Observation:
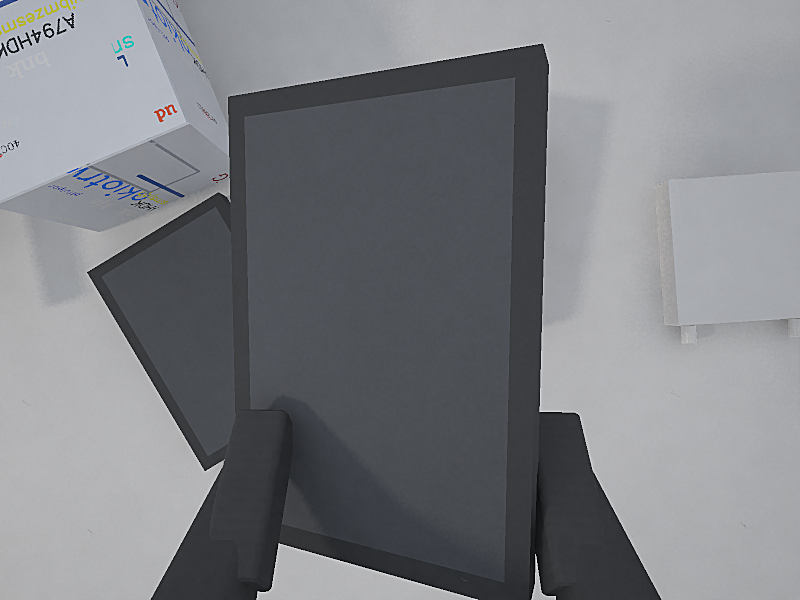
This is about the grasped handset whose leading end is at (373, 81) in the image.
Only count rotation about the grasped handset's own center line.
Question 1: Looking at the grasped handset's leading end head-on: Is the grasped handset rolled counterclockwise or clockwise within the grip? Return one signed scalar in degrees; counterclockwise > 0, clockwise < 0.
-22
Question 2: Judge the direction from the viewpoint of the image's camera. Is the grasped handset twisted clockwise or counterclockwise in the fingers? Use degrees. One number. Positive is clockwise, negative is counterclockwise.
-22
